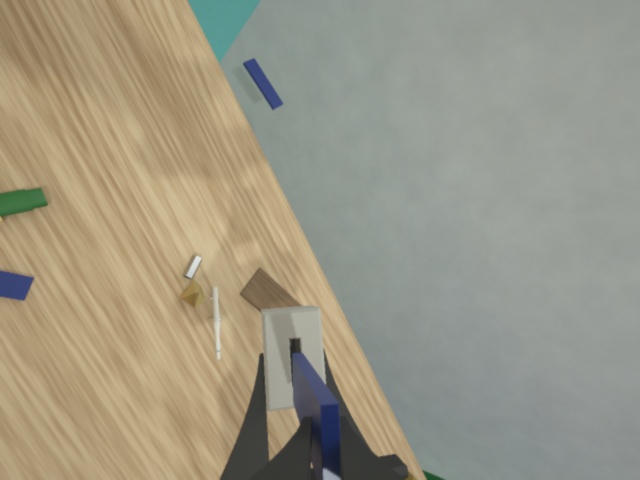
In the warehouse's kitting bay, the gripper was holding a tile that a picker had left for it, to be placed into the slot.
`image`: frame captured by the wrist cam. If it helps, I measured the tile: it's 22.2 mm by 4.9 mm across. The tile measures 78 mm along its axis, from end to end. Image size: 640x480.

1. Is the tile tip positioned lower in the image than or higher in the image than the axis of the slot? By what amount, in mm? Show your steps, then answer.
Tip at [297, 377], slot at [296, 362]
Gap along the axis ≈ 11.9 mm
Pushed straight in, it lands at [295, 371]
Its miss has a component of 9.7 px down in the image
Scale that way ≈ 2.08 px/mm
Offset = 9.7 / 2.08 = 4.7 mm
Answer: Lower, 4.7 mm
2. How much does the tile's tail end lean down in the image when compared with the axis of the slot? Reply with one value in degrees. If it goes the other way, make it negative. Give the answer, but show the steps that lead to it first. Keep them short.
Tip at [297, 377]
50 mm back along its center line: [314, 413]
If it were straight, that would be at [314, 413]
The difference has a component of 0.0 px down in the image
At about 3.25 px/mm, that's 0.0 / 3.25 = 0.0 mm
Its tail end leans asin(0.0 / 50) = 0° that way
Answer: 0
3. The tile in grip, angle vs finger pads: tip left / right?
Left
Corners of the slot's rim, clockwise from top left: [289, 339], [300, 338], [303, 385], [292, 386]
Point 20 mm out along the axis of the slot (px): [300, 370]
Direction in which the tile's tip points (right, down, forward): [-0.17, 0.15, 0.97]
